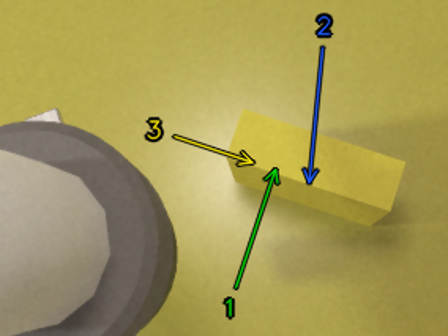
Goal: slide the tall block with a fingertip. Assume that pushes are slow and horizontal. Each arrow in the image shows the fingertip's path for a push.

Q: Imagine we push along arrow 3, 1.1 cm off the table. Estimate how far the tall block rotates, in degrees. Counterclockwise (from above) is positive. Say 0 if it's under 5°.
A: 0
